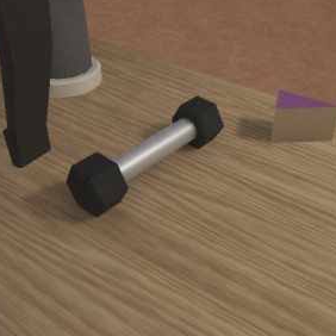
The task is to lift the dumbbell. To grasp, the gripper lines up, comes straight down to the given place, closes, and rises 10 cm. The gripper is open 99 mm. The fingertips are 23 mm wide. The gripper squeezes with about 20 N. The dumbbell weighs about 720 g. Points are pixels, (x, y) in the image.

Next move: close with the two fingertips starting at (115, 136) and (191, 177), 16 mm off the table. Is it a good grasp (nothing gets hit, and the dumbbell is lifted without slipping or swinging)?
Yes.
